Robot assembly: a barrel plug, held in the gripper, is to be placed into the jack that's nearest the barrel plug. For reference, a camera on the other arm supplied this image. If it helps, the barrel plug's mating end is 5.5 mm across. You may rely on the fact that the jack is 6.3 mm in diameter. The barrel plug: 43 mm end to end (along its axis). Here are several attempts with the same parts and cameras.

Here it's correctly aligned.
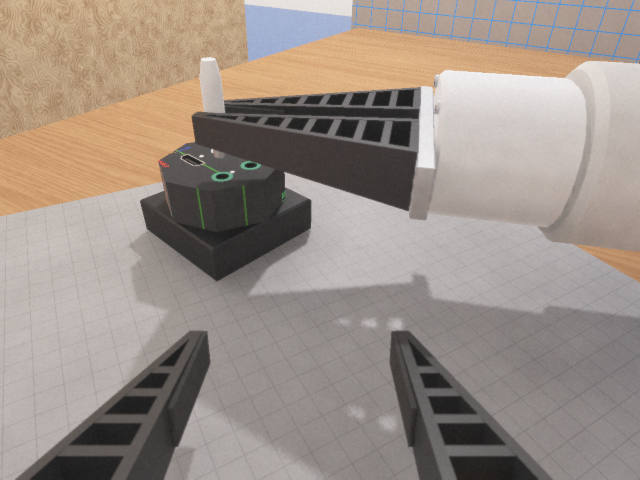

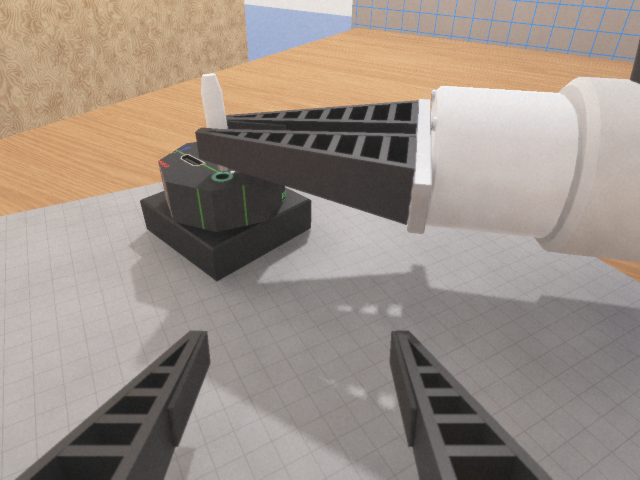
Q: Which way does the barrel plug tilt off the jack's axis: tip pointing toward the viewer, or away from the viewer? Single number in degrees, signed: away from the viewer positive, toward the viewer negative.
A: -6.8
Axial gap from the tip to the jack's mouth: 3 mm
